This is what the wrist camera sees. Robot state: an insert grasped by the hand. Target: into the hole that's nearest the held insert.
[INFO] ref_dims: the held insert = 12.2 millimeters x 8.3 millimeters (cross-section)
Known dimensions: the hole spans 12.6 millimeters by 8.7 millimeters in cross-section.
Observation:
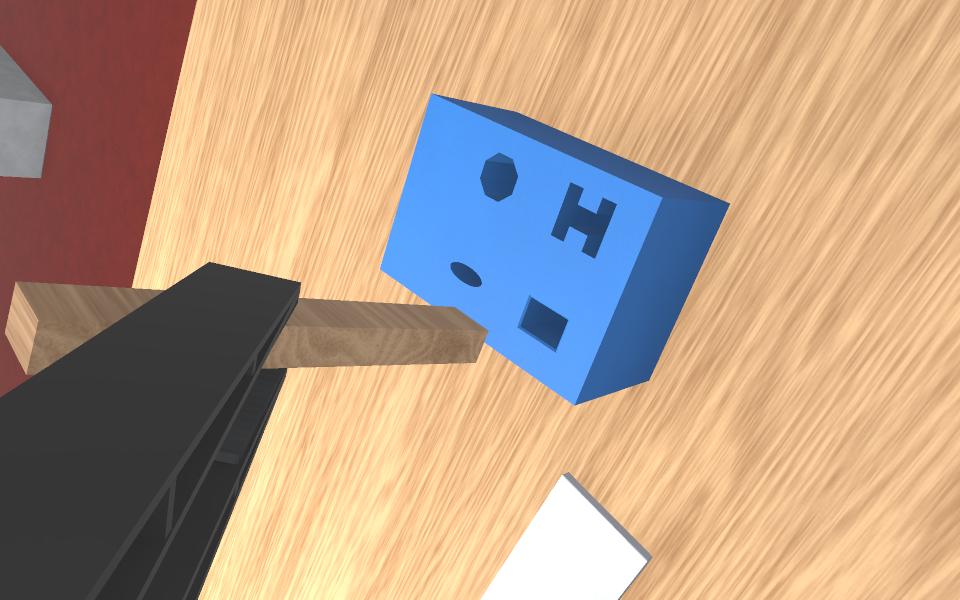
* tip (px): (465, 334)
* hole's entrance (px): (542, 323)
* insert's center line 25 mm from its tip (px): (382, 333)
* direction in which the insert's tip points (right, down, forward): [0.67, 0.06, 0.74]
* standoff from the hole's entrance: 26.8 mm
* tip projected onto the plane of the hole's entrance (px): (533, 323)

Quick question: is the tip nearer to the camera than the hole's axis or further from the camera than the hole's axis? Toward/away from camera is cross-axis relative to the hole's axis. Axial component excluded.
further

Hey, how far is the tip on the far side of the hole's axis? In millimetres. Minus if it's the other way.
3.0

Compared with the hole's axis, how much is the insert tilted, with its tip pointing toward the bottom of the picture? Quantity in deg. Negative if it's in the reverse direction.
7

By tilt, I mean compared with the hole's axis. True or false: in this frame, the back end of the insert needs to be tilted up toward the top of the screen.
False

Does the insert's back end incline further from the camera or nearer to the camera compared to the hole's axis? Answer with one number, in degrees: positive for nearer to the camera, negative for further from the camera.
-1

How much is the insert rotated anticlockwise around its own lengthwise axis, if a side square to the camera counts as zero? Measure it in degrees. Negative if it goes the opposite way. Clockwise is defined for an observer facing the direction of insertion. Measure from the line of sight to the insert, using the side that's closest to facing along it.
-27

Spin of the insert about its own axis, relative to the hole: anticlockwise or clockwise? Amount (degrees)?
1 degree anticlockwise
